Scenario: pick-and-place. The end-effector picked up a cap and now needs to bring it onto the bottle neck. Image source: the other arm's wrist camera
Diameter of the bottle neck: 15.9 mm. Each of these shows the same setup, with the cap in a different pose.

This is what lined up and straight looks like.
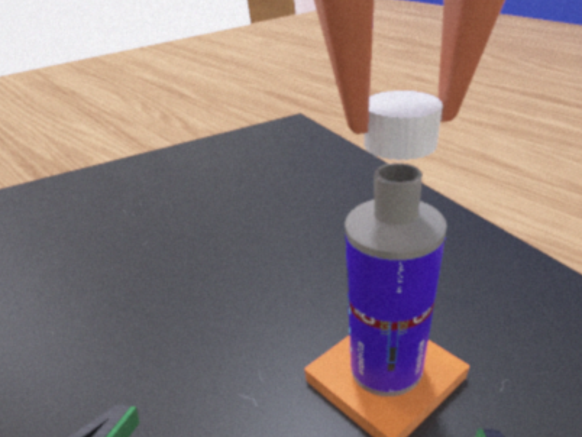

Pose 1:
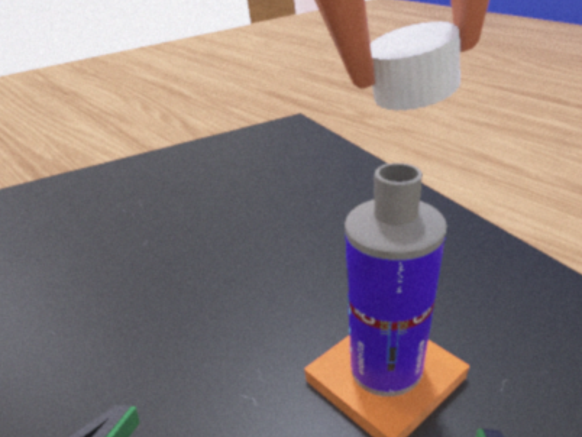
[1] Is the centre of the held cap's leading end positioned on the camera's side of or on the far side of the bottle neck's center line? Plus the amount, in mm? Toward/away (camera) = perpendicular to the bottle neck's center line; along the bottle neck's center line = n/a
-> 8.6 mm to the camera's side
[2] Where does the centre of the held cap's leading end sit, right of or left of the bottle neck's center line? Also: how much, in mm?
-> 3.6 mm right
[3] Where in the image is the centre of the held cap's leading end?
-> [416, 90]
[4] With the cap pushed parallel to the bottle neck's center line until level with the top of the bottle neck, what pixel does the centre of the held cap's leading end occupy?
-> [408, 185]
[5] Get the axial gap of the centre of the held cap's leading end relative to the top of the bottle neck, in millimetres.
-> 26.9

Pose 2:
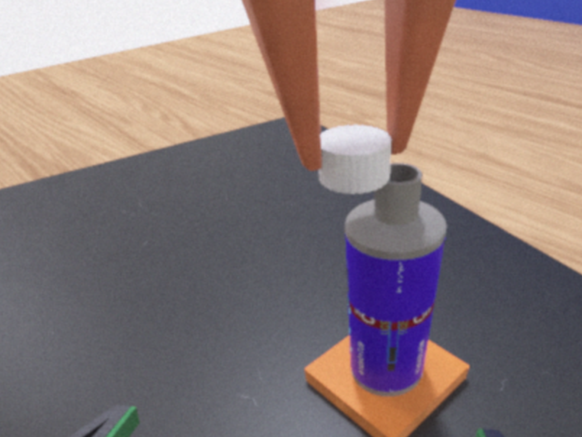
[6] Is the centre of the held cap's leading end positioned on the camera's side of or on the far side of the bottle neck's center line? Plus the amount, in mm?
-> 3.2 mm to the camera's side
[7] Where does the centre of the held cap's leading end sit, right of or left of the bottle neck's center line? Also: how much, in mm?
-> 14.6 mm left
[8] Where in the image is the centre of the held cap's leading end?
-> [354, 176]
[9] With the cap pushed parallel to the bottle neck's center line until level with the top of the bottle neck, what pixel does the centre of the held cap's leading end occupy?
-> [354, 177]
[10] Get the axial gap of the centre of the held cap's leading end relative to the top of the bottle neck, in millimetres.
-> 0.1

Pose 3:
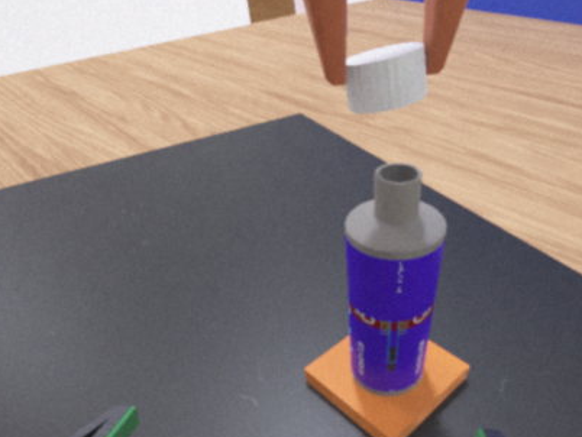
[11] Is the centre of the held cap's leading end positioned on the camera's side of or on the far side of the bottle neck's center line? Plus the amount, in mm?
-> 0.4 mm to the camera's side
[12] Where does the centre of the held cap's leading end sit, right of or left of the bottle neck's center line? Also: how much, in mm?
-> 4.5 mm left
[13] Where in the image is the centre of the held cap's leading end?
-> [387, 101]
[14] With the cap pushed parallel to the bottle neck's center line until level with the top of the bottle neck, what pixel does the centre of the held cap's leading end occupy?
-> [385, 173]
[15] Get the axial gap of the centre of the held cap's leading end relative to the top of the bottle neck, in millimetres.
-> 21.7

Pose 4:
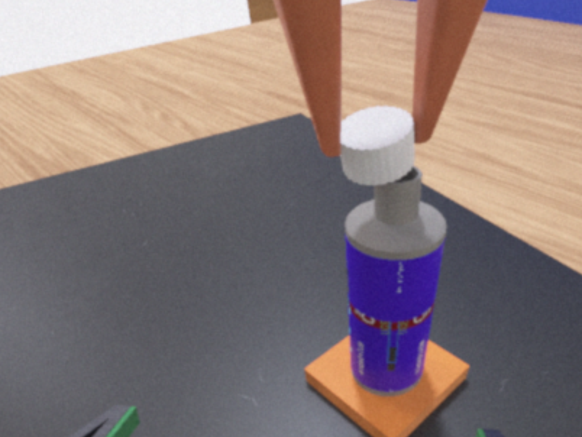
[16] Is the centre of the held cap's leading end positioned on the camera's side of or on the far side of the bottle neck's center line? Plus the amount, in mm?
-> 2.8 mm to the camera's side
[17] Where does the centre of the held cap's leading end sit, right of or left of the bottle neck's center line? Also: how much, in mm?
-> 6.6 mm left
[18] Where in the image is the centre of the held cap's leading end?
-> [378, 162]
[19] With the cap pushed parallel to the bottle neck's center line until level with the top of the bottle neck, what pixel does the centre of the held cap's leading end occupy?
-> [378, 176]
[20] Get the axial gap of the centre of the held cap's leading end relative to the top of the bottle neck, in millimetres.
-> 4.5

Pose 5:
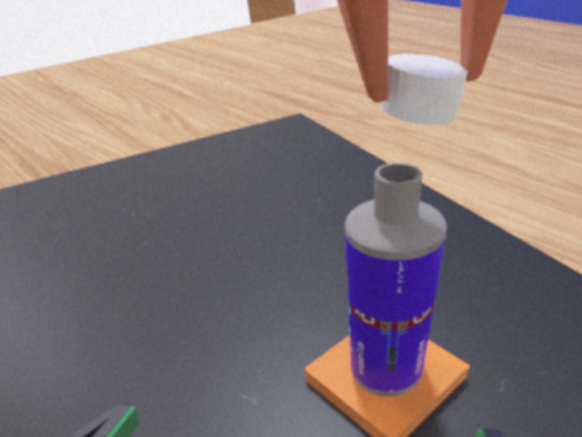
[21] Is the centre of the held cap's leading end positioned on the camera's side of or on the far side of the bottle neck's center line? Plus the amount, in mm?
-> 2.2 mm to the far side
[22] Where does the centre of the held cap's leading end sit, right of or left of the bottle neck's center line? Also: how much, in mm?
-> 4.8 mm right
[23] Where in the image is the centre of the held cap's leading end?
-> [418, 110]
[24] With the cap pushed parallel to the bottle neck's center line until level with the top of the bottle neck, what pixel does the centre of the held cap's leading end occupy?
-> [413, 170]
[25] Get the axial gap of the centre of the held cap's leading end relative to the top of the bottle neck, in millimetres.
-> 18.4

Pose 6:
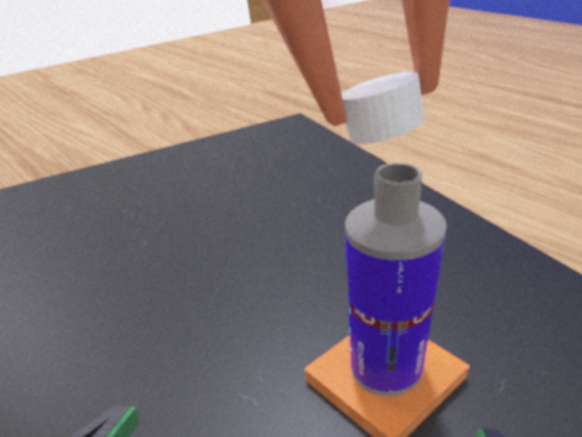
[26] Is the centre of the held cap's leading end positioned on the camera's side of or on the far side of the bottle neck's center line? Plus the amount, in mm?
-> 2.4 mm to the camera's side
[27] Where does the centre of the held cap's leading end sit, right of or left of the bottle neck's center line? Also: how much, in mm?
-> 4.6 mm left
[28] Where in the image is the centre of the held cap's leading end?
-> [386, 129]
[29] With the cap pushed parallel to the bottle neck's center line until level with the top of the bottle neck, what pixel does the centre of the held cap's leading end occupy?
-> [384, 175]
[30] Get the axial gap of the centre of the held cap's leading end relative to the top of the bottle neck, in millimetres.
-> 14.6

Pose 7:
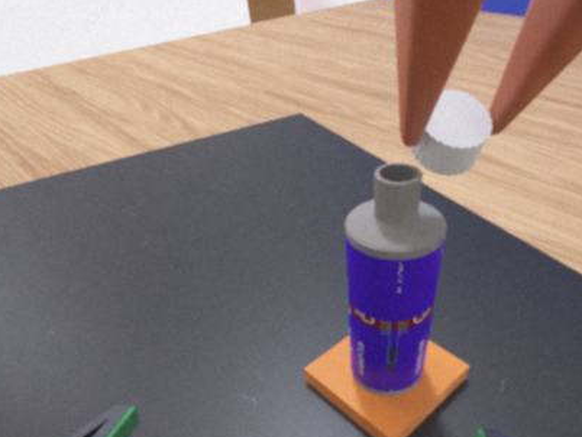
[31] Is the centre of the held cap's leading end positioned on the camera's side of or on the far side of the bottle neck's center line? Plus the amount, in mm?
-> 7.3 mm to the far side
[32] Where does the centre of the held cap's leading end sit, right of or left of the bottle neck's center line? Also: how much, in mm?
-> 13.9 mm right
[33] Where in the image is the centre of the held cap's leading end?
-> [443, 147]
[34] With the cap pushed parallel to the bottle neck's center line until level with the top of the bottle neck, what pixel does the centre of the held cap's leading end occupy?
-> [441, 165]
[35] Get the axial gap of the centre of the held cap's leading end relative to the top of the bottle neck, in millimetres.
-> 5.8
